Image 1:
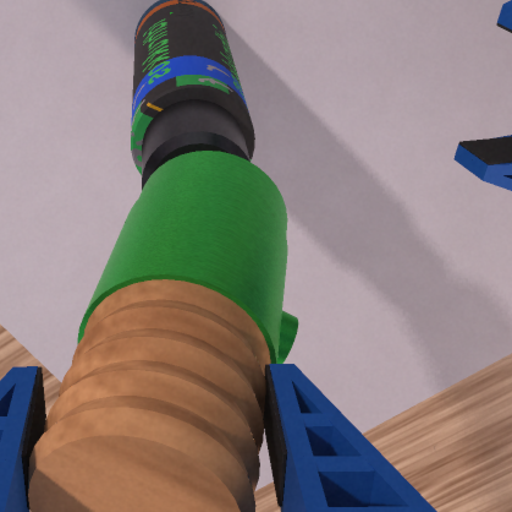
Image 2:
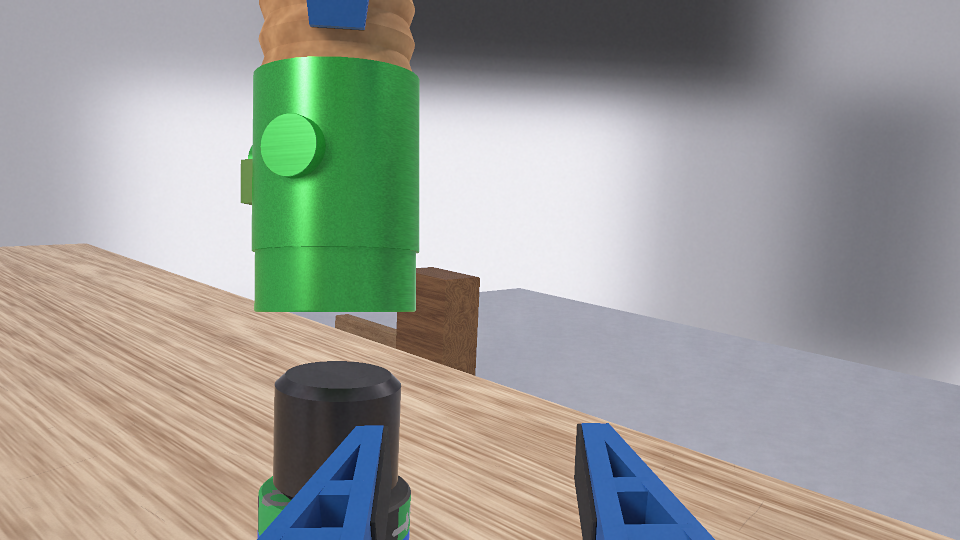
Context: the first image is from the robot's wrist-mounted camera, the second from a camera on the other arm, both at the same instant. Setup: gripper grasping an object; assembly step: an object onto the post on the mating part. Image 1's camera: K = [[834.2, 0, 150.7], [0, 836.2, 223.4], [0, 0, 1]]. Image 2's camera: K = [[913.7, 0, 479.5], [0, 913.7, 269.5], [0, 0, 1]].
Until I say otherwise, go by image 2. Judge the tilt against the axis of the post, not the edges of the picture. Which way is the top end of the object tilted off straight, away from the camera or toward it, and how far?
Away from the camera, 11 degrees
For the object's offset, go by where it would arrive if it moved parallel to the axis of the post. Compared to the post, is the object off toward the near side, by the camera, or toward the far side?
Toward the near side, 2.1 mm.
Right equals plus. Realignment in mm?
0.9 mm
